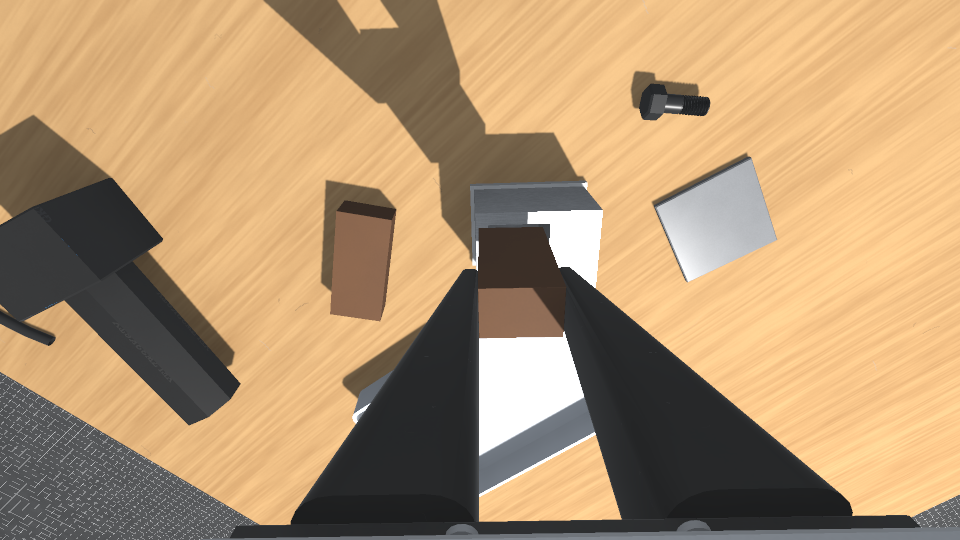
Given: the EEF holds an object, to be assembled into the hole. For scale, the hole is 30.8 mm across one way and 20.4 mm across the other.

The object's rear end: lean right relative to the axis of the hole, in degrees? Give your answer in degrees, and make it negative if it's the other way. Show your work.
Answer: Tip at [510, 247]
50 mm back along its center line: [518, 293]
If it were straight, that would be at [521, 298]
The difference has a component of 2.2 px left
At about 2.64 px/mm, that's 2.2 / 2.64 = 0.8 mm
Its rear end leans asin(0.8 / 50) = 1° that way, so its tip points right
Answer: -1

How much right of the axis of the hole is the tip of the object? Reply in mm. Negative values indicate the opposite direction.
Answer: -4.4

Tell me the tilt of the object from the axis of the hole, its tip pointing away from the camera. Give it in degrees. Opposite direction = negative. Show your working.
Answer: If it were straight, the object would be seen about 23° from end-on
It's seen about 21° from end-on
Its rear end leans 23 - 21 = 2° towards the camera, so its tip points away from the camera
Answer: 2

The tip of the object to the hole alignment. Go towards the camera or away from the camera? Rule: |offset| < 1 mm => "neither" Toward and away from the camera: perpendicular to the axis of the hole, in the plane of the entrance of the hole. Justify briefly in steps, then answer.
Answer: Tip at [510, 247], hole at [519, 243]
Gap along the axis ≈ 12.7 mm
Pushed straight in, it lands at [508, 237]
Its miss has a component of 8.6 px towards the camera
Scale that way ≈ 1.84 px/mm
Offset = 8.6 / 1.84 = 4.7 mm
Answer: away

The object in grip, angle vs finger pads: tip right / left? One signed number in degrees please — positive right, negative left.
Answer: 0

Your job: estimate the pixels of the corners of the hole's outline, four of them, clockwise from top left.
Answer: [488, 225], [550, 223], [548, 261], [488, 262]

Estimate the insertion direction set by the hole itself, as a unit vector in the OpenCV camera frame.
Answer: [-0.03, -0.43, 0.90]

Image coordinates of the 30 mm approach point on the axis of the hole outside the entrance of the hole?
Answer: [525, 269]

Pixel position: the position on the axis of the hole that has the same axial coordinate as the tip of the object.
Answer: [521, 253]

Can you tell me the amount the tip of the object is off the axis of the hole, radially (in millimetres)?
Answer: 6.4
